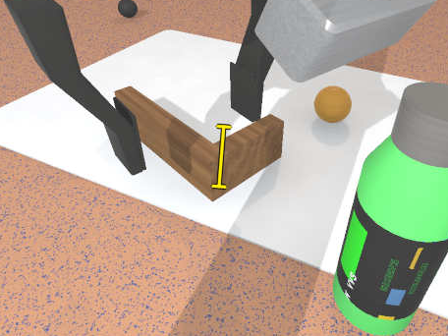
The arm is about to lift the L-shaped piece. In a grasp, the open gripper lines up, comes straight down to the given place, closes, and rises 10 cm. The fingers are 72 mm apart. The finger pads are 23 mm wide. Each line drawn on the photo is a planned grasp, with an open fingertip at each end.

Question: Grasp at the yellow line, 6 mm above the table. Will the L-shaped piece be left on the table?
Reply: Yes
